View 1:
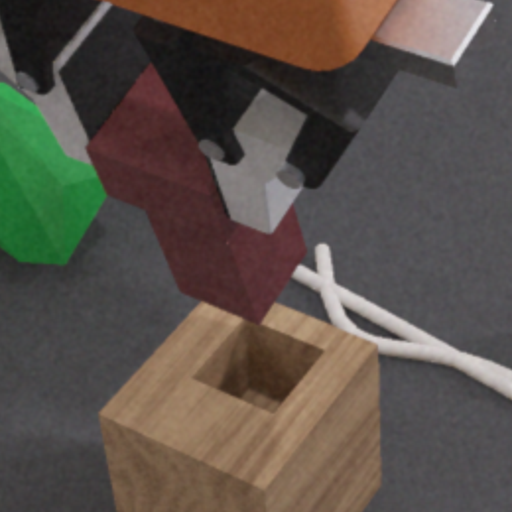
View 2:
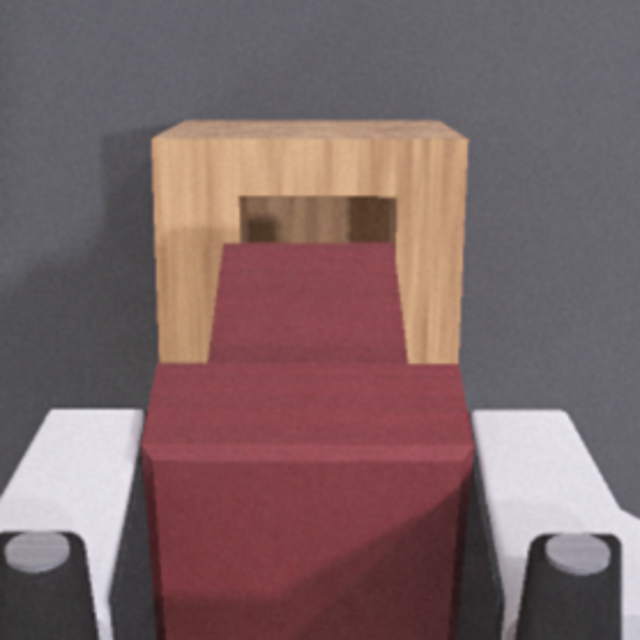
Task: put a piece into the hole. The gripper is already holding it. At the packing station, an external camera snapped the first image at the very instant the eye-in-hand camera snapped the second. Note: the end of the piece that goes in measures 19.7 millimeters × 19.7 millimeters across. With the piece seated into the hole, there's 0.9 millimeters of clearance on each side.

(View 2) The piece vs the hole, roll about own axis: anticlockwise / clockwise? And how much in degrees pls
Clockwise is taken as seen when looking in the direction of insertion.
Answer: 0°

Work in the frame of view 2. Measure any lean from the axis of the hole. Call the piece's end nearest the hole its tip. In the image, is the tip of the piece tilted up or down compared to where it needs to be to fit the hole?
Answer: up

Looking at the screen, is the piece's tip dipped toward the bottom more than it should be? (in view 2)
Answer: No

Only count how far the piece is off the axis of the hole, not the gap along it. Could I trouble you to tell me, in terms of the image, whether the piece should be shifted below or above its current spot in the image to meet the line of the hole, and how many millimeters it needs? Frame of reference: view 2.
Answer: Above, 1.0 mm

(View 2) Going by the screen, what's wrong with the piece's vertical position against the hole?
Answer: It's low

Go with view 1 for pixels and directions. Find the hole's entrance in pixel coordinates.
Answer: (258, 364)

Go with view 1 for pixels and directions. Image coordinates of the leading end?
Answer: (243, 272)

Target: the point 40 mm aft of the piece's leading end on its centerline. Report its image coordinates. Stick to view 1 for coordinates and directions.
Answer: (201, 155)

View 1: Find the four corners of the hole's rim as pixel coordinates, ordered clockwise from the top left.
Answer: (244, 317), (325, 350), (273, 414), (190, 378)

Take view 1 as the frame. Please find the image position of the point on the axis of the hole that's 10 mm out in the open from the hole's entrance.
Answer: (255, 331)

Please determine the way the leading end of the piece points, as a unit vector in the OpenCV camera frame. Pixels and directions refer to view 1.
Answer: [0.16, 0.60, 0.79]

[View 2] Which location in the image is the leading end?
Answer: (308, 321)

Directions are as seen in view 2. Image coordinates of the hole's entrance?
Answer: (317, 276)

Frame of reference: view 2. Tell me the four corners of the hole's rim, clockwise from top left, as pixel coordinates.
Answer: (238, 195), (397, 196), (393, 354), (240, 353)

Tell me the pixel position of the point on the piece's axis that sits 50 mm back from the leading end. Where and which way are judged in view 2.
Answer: (307, 564)

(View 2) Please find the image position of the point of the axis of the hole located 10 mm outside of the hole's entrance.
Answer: (317, 288)

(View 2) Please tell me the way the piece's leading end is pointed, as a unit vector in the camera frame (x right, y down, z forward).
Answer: [0.01, -0.59, 0.81]

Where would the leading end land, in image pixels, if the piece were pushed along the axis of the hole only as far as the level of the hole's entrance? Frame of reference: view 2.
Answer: (310, 283)

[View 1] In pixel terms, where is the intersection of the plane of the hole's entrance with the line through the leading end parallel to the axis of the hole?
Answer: (252, 365)

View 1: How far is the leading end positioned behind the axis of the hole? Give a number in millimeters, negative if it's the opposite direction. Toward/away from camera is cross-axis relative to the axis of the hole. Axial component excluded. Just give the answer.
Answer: -0.2
